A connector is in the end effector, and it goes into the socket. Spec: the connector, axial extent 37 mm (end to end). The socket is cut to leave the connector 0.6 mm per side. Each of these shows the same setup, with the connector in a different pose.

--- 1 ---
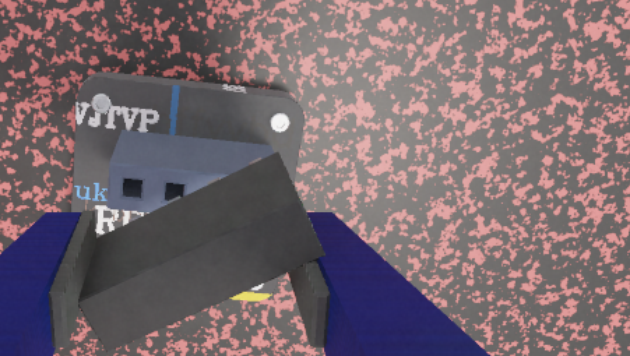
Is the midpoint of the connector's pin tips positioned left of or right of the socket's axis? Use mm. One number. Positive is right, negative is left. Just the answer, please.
0.2
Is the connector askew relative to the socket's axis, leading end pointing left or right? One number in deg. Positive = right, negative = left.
0
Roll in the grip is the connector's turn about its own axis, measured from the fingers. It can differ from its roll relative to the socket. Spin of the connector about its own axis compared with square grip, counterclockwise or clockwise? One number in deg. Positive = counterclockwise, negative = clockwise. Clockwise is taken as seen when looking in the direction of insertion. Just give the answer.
26
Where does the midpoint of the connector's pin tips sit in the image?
(196,194)
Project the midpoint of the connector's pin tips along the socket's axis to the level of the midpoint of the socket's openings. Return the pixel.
(196,185)

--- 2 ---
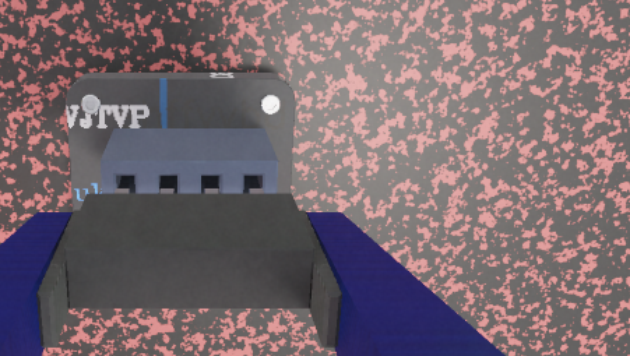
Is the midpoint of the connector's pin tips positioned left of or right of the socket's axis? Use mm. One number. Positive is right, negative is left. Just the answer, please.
0.0
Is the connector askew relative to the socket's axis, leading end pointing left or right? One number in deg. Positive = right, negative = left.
0
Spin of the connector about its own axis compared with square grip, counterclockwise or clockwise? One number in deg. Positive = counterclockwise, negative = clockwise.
0
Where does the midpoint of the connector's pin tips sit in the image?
(189,194)
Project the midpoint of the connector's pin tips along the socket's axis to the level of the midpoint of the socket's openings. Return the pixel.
(189,184)

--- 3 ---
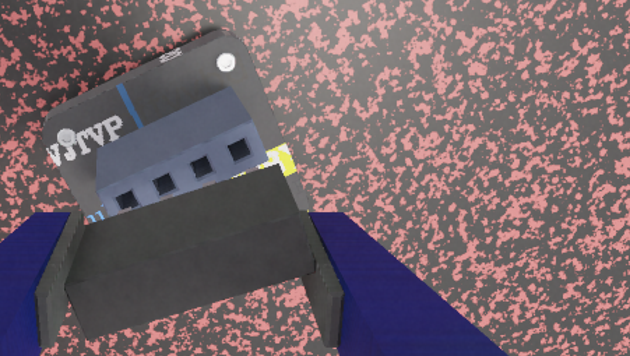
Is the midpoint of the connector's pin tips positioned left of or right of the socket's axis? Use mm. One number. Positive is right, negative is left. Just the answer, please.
0.3
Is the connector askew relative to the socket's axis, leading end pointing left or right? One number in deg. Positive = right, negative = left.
5
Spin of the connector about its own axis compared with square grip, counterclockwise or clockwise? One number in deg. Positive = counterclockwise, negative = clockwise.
19
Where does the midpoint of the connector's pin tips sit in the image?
(189,194)
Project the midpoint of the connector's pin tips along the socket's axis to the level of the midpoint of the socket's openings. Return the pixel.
(183,174)
